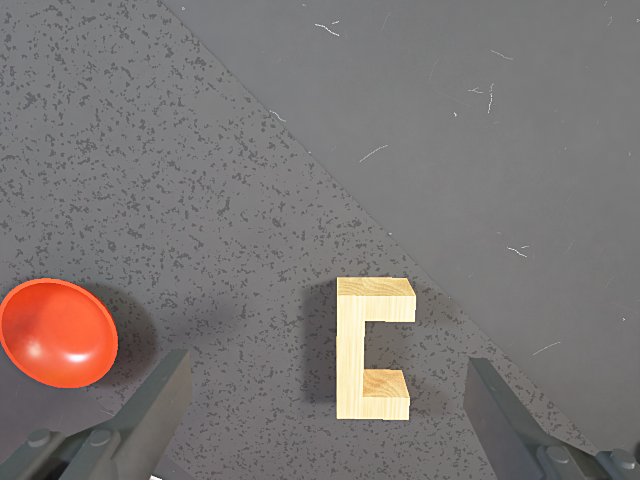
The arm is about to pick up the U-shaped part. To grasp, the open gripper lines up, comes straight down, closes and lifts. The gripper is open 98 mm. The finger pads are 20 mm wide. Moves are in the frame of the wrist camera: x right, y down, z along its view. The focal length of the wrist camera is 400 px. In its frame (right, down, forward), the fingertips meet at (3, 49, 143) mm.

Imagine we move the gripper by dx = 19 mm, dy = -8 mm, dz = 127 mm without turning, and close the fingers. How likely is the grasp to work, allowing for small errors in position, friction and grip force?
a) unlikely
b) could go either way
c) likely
c

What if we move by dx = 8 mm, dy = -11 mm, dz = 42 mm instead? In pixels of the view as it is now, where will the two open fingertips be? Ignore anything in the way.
(237, 319) and (450, 325)

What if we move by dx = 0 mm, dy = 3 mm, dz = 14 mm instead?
(202, 371) and (452, 378)

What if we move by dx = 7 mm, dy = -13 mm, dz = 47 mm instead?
(238, 314) and (444, 320)
